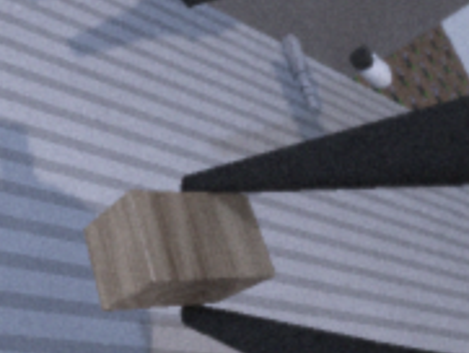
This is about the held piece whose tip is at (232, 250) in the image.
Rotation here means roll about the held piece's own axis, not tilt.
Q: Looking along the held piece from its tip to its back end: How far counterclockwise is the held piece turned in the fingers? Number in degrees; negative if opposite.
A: -26
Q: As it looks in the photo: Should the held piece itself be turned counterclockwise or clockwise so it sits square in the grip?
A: clockwise
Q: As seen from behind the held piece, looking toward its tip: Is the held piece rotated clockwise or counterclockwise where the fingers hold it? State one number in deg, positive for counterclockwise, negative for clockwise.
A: 26
